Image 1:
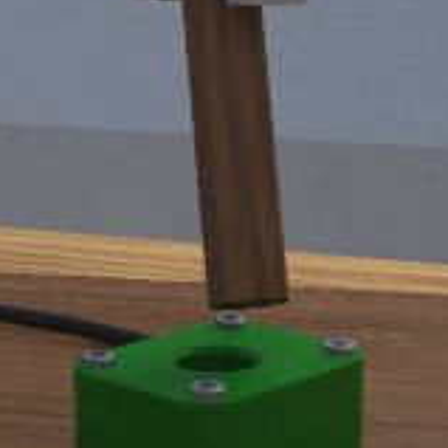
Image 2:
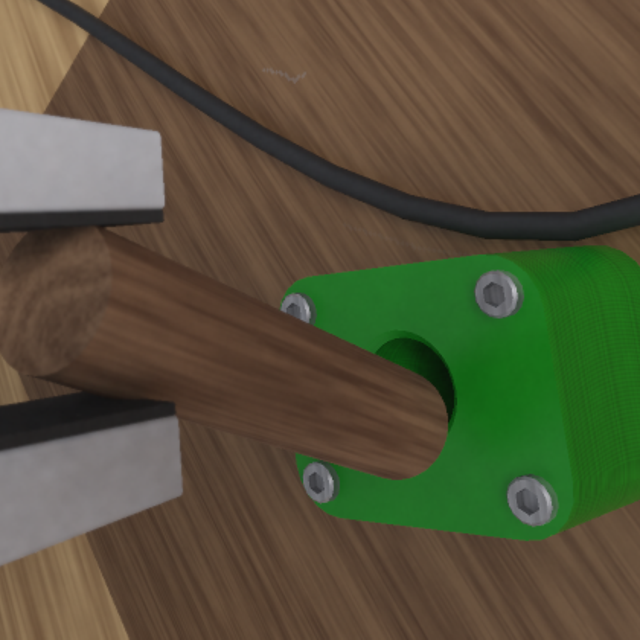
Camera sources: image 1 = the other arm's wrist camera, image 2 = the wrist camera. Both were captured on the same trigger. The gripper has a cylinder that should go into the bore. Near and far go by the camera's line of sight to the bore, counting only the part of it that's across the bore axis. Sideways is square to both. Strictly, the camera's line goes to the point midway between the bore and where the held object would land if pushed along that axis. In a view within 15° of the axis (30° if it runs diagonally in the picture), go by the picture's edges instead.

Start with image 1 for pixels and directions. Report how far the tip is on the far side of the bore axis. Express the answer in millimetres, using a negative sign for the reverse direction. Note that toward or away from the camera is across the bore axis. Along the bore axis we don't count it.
1.9
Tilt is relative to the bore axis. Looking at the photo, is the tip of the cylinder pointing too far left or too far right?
It's pointing too far right.
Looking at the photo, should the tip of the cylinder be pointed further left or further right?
It should be pointed further left.
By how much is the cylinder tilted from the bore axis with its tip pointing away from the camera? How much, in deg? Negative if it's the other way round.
-21
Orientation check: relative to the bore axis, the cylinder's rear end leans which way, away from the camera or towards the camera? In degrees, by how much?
away, 21 deg
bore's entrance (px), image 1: (215, 358)
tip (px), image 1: (248, 304)
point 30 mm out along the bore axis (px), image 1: (216, 197)
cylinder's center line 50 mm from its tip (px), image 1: (224, 39)
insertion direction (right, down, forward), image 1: [0.02, 0.98, 0.21]
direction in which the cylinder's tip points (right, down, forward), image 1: [0.07, 0.98, -0.16]
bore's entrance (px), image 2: (403, 390)
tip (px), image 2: (395, 423)
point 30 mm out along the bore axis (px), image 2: (258, 421)
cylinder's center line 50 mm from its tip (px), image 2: (171, 339)
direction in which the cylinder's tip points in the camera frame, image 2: [0.65, 0.33, 0.68]
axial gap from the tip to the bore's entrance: 9.8 mm
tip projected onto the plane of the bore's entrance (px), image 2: (438, 413)
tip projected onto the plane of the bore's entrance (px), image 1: (248, 355)
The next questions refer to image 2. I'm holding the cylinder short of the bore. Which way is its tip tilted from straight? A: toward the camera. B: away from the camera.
B
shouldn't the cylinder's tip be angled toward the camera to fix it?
yes
